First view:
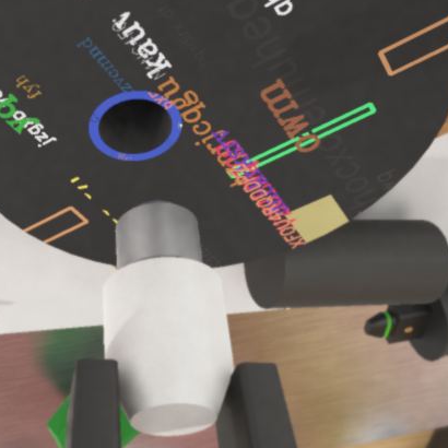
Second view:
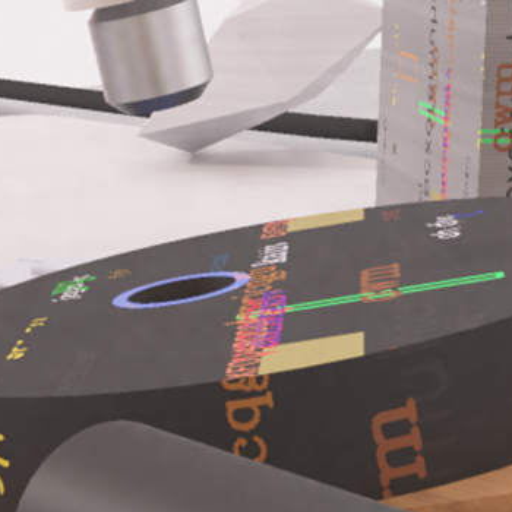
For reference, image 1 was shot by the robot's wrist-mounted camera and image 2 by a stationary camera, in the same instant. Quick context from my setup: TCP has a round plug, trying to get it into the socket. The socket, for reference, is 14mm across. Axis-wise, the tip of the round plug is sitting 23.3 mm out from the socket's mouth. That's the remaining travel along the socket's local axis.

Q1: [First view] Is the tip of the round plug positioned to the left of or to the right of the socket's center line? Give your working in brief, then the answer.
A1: Tip at (155, 218), socket at (135, 127)
Gap along the axis ≈ 23.3 mm
Pushed straight in, it lands at (145, 124)
Its miss has a component of 10.6 px right
Scale that way ≈ 5.31 px/mm
Offset = 10.6 / 5.31 = 2.0 mm
Final answer: Right
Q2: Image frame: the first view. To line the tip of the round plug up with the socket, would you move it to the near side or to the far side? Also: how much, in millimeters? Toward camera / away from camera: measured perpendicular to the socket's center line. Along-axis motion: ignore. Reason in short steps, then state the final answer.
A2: The first view: tip at (155, 218), socket at (135, 127)
The second view: tip at (163, 104), socket at (181, 289)
Let g be the gap along the axis, d the offset away from the first view's camera, and s the offset to the right in the first view
s ≈ 2.0 mm
In the first view it looks 15.3 mm out along the axis: 0.67 g + 0.74 d - 0.01 s = 15.3
In the second view it looks 22.8 mm out along the axis: 0.98 g - 0.15 d - 0.1 s = 22.8
Solving: g = 23.4 mm, d = -0.5 mm
Final answer: Far side, 0.5 mm
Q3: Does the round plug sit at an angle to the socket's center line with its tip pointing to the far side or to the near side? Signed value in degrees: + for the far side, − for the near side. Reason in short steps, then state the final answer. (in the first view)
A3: Tip at (155, 218)
30 mm back along its center line: (170, 386)
If it were straight, that would be at (172, 380)
The difference has a component of 7.0 px to the far side
At about 3.35 px/mm, that's 7.0 / 3.35 = 2.1 mm
Its rear end leans asin(2.1 / 30) = 4° that way, so its tip points to the near side
Final answer: -4
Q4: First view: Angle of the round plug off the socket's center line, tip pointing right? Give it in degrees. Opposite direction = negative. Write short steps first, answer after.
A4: Tip at (155, 218)
30 mm back along its center line: (170, 386)
If it were straight, that would be at (172, 380)
The difference has a component of 2.8 px left
At about 7.08 px/mm, that's 2.8 / 7.08 = 0.4 mm
Its rear end leans asin(0.4 / 30) = 1° that way, so its tip points right
Final answer: 1
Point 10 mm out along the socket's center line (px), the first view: (138, 164)
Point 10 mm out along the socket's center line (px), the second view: (167, 212)
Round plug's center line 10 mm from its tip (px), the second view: (145, 24)
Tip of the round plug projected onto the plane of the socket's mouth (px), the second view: (196, 288)
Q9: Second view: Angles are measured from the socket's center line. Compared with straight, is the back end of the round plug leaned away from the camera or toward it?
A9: Toward the camera
